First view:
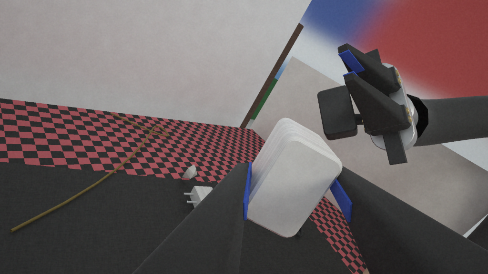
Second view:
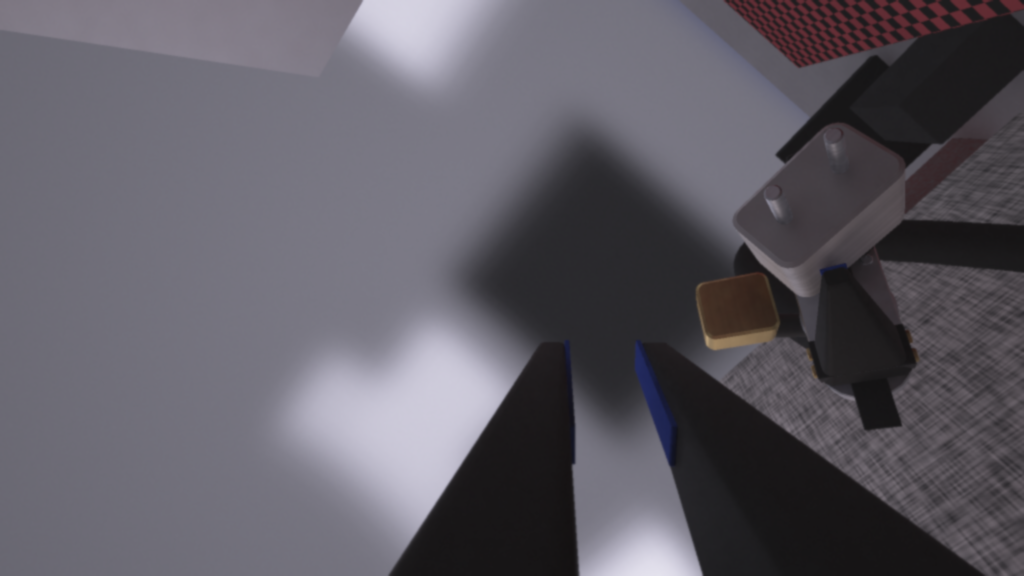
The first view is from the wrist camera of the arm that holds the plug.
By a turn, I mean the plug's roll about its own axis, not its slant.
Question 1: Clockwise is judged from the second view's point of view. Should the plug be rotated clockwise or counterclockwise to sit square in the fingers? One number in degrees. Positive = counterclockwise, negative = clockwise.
-30
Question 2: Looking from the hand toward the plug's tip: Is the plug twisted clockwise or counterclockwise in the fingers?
clockwise
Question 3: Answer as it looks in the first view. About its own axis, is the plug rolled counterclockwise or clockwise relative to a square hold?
clockwise
